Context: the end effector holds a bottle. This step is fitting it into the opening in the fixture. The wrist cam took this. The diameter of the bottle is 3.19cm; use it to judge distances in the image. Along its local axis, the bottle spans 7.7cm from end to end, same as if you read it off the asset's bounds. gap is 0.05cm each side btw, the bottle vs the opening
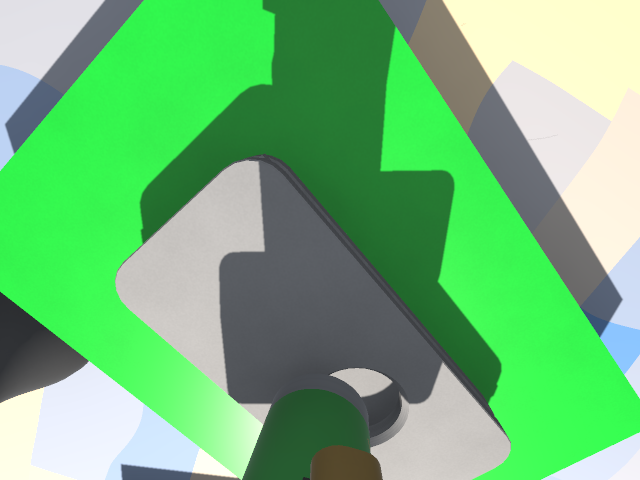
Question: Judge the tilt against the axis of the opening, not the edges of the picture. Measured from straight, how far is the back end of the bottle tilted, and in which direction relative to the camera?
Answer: 10°, toward the camera

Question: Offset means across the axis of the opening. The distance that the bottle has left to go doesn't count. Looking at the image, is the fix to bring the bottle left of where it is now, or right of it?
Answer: The fix is to bring it right.

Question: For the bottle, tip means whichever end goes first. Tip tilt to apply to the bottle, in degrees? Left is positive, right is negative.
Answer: +5°

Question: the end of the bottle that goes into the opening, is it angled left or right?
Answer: right

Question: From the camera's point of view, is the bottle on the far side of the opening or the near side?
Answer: The near side
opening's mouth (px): (356, 410)
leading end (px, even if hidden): (319, 414)
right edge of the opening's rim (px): (403, 408)
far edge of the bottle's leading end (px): (321, 451)
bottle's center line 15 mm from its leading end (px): (313, 451)
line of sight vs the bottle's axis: 39°
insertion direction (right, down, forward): [0.01, -0.32, 0.95]
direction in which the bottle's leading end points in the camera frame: [0.11, -0.16, 0.98]
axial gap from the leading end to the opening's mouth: 6 mm
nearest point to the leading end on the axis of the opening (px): (357, 425)
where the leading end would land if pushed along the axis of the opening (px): (319, 400)
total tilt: 11°
